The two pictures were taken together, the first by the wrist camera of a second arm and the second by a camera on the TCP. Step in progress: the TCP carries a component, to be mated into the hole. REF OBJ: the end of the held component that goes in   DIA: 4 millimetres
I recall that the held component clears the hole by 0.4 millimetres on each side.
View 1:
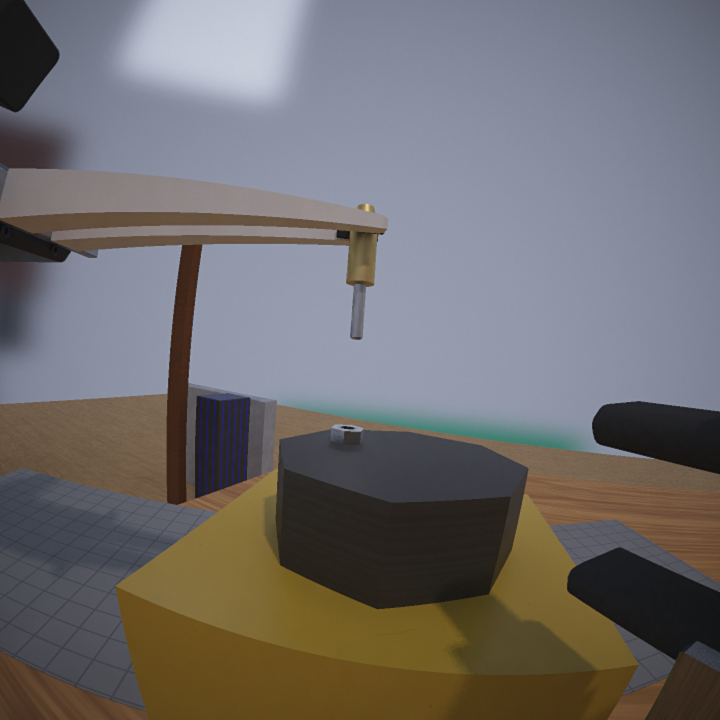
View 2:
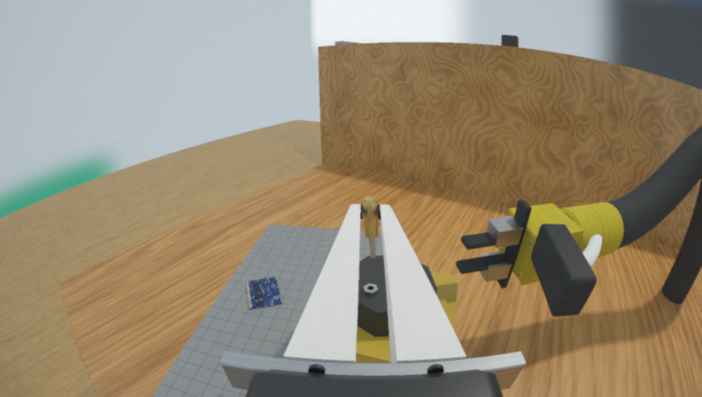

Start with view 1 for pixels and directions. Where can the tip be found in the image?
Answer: (356, 339)
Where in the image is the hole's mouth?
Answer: (347, 427)
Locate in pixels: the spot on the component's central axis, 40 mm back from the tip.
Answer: (364, 220)
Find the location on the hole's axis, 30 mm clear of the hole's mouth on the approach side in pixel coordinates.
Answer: (356, 334)
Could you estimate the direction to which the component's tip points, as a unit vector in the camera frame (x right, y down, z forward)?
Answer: [-0.07, 1.00, -0.04]
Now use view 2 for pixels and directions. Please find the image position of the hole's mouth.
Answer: (370, 288)
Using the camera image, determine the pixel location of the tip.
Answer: (373, 257)
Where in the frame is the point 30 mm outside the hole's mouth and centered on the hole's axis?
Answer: (372, 255)
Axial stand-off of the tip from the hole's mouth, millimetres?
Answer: 28 mm
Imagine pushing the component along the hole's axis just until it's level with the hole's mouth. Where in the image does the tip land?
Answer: (371, 288)
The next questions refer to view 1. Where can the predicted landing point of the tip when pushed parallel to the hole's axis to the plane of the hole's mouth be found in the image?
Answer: (347, 428)
